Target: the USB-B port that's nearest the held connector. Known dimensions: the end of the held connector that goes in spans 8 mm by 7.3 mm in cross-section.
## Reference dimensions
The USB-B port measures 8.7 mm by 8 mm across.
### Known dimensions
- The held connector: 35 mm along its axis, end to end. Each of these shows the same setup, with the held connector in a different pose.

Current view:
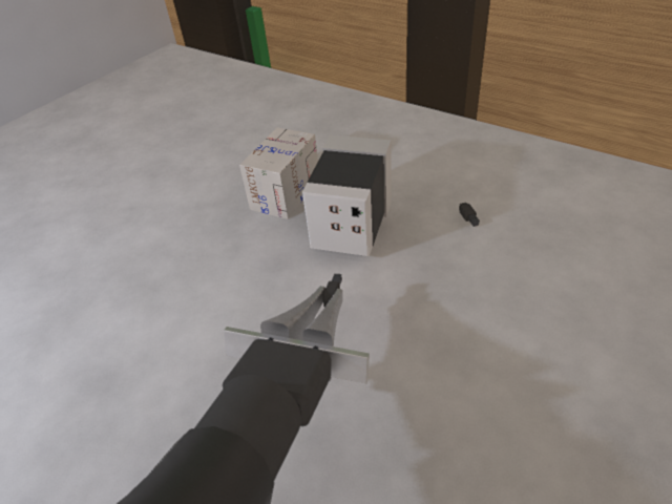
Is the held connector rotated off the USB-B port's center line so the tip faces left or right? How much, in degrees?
0 degrees
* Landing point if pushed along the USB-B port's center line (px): [356, 229]
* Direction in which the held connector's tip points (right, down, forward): [0.27, -0.67, 0.69]

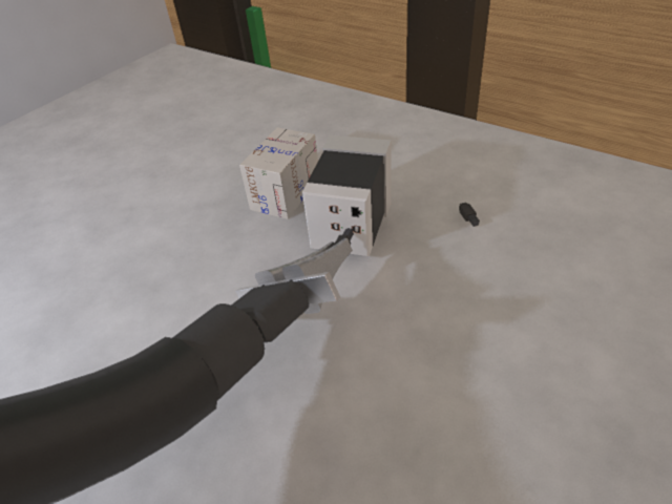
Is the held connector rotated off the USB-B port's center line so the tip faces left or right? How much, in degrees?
5 degrees right
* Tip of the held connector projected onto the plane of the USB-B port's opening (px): [350, 228]
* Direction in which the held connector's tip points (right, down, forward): [0.38, -0.70, 0.61]

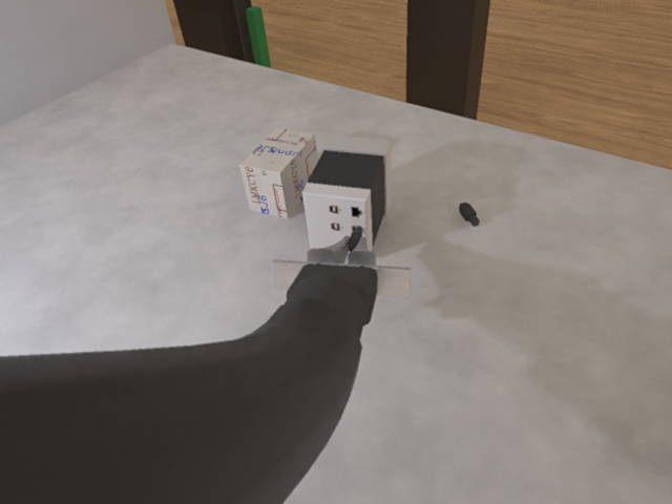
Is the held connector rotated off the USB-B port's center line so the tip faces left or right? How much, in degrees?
5 degrees left
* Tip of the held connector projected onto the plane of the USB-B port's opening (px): [358, 228]
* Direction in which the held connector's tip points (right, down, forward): [0.16, -0.60, 0.79]

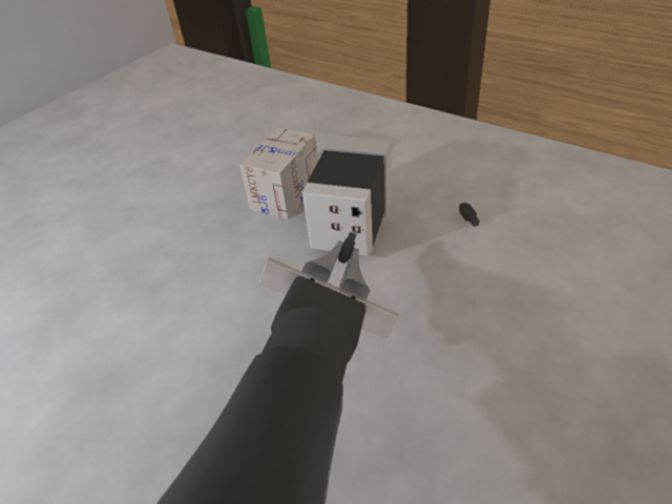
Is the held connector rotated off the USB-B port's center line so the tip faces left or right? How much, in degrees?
0 degrees
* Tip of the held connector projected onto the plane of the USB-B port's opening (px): [356, 225]
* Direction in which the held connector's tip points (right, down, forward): [0.27, -0.67, 0.69]
